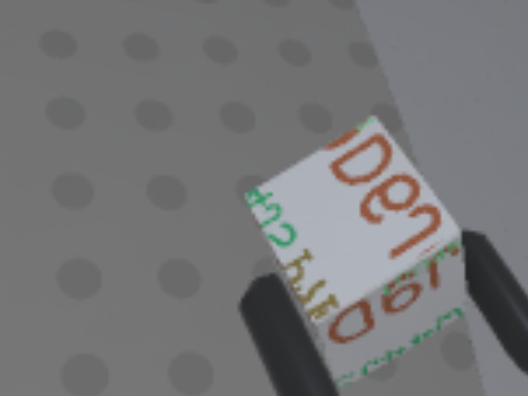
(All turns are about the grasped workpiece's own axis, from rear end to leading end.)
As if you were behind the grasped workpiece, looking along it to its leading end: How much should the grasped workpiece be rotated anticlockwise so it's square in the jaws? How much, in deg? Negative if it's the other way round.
-31
